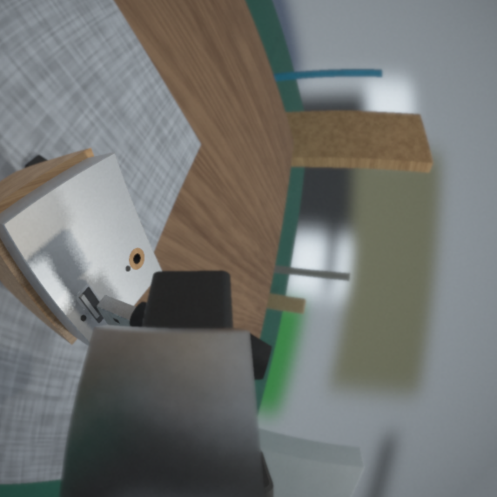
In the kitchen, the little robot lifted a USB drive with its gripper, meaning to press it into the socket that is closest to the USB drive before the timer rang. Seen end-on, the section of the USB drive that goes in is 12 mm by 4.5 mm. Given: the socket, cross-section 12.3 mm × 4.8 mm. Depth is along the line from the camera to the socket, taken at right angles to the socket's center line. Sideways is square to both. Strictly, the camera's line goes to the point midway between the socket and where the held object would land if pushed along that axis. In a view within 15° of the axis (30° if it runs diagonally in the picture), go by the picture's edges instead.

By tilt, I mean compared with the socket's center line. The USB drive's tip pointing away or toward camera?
toward
